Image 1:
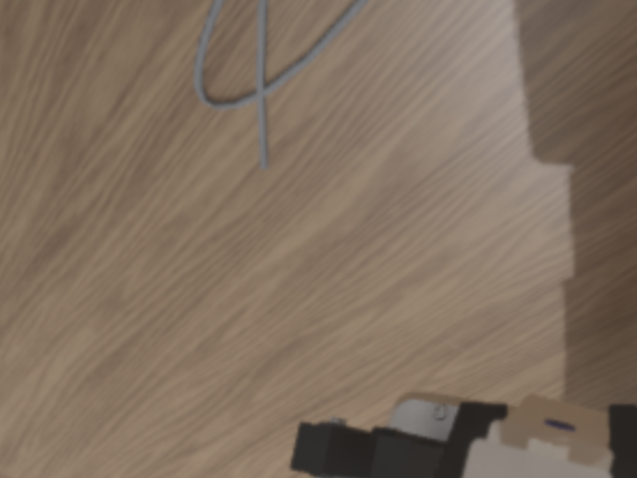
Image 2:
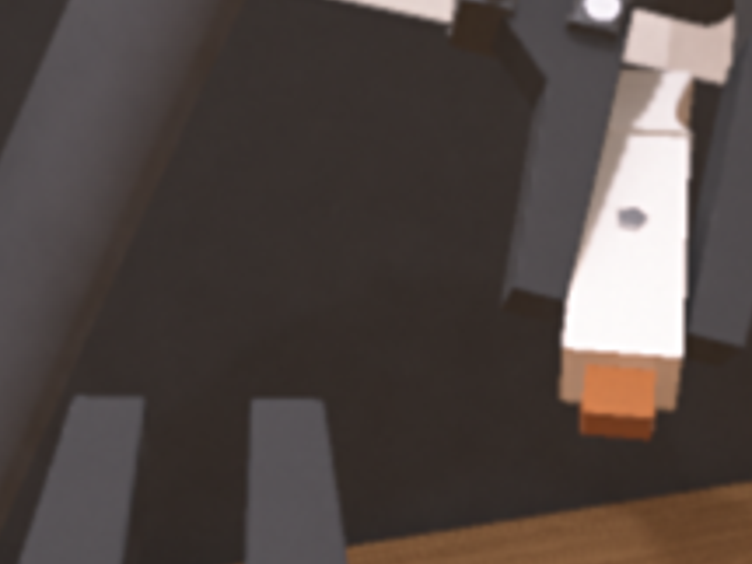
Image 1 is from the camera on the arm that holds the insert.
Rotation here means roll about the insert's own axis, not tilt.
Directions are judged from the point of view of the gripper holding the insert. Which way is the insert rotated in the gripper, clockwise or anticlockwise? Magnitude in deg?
clockwise, 14°
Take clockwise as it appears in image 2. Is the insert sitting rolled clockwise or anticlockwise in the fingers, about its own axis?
anticlockwise
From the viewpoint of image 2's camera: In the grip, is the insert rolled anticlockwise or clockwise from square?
anticlockwise
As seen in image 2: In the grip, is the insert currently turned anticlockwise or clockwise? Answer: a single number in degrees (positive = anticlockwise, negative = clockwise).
14
